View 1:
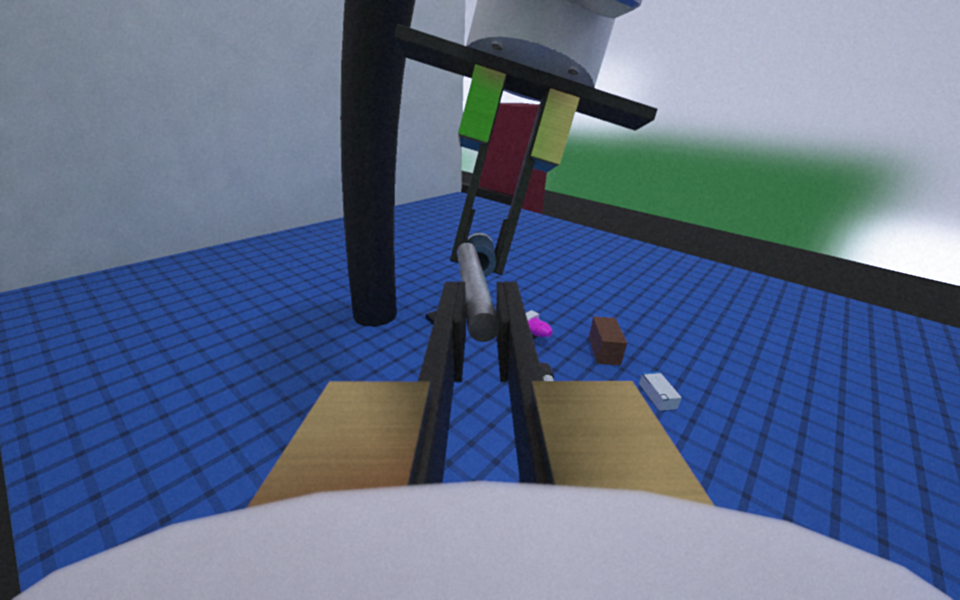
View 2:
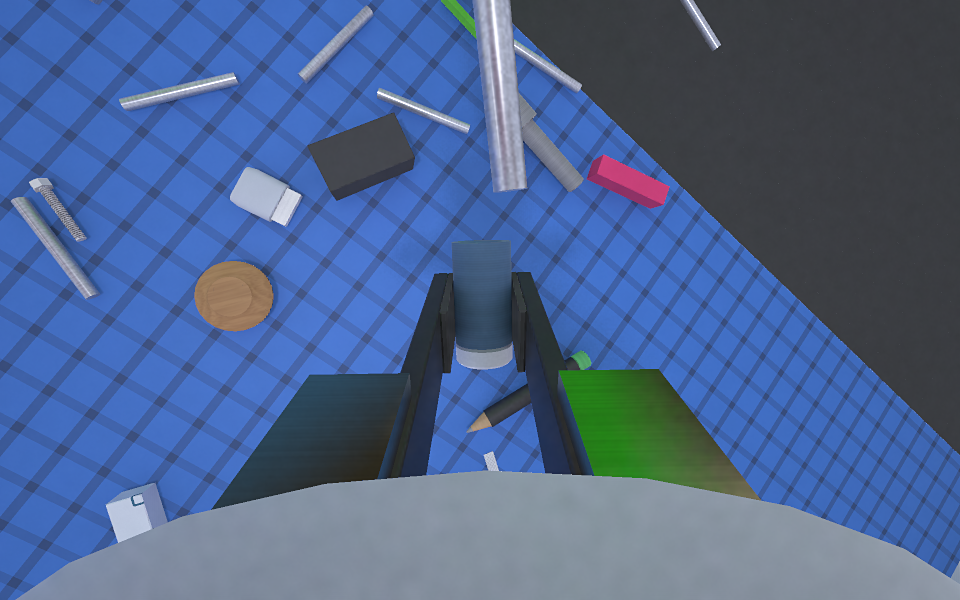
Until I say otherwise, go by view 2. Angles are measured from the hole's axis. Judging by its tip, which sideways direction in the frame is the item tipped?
Right
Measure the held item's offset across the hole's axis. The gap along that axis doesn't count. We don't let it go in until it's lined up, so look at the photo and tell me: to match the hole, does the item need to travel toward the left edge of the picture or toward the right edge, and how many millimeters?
Toward the left edge, 8 mm
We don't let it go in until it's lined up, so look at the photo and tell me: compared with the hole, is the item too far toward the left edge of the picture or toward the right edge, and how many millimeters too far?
Toward the right edge, 8 mm
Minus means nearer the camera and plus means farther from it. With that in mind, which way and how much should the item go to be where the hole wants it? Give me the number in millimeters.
+6 mm
